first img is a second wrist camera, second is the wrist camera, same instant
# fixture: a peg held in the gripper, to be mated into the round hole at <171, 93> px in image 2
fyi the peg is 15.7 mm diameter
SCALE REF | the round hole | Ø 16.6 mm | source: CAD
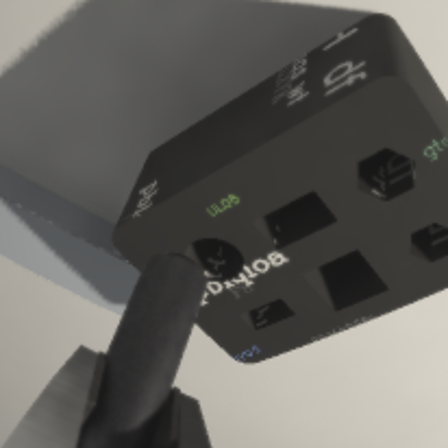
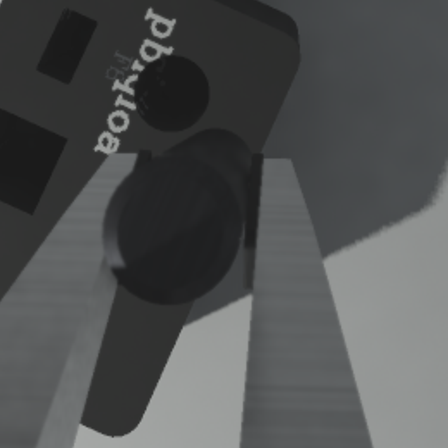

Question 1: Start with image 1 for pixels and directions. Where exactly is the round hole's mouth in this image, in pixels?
(214, 260)

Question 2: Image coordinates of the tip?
(178, 268)

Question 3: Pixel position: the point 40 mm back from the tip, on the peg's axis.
(119, 418)

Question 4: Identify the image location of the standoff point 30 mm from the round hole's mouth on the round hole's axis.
(192, 345)

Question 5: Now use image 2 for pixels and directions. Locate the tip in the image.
(214, 170)

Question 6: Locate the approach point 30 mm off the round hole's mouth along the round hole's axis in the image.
(147, 128)

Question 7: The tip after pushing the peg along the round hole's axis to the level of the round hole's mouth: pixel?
(222, 143)

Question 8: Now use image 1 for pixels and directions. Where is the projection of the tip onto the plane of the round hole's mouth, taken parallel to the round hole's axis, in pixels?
(194, 217)

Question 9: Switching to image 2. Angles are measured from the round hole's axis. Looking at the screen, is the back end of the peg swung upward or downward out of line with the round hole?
upward

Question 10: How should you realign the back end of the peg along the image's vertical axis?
Tilt it down

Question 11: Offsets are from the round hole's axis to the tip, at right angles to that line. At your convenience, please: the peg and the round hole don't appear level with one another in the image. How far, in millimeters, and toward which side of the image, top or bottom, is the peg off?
Toward the bottom, 10.7 mm

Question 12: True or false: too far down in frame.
True

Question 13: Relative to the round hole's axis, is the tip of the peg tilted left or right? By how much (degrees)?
Left, 0.9 degrees

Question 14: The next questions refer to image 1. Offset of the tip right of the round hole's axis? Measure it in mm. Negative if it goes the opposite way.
-8.2

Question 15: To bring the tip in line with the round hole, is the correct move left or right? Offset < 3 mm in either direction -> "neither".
Right
